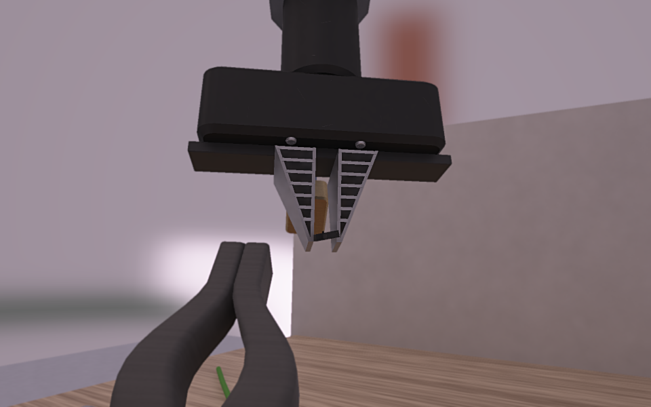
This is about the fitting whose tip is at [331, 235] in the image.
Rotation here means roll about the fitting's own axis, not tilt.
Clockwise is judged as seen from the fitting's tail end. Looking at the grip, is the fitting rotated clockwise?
Yes
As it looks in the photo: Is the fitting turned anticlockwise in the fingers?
Yes
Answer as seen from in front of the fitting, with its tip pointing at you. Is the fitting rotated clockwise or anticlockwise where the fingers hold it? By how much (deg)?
Anticlockwise, 12.2°
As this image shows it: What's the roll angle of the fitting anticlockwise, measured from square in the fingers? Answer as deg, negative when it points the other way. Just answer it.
12.2
